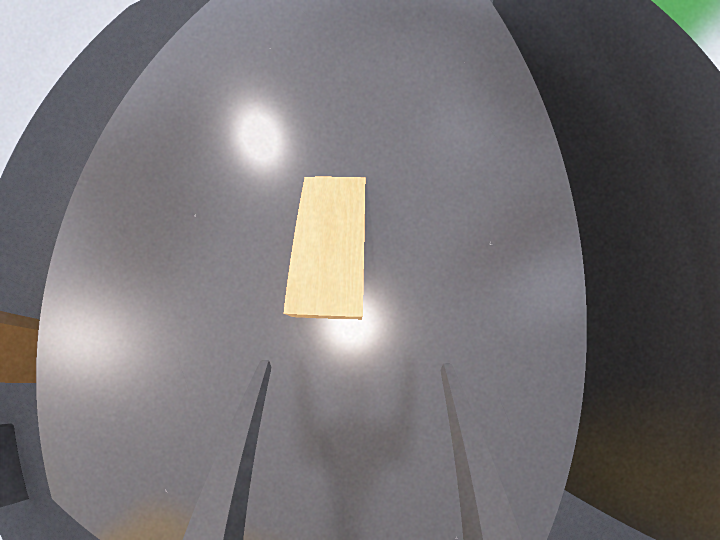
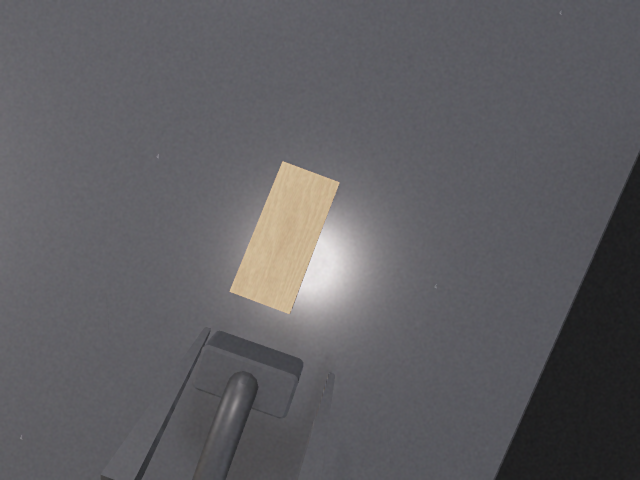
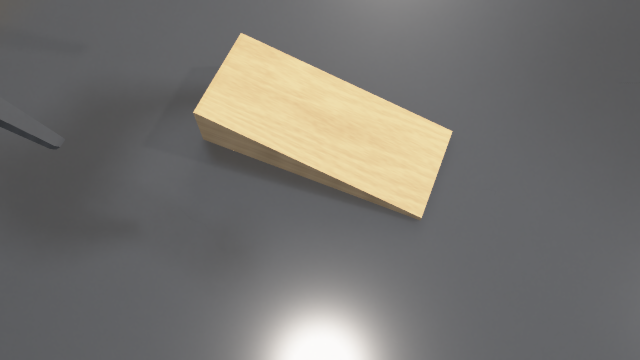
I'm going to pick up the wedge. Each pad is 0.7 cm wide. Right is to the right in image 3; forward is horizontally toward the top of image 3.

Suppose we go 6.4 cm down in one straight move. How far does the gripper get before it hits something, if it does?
About 4.6 cm
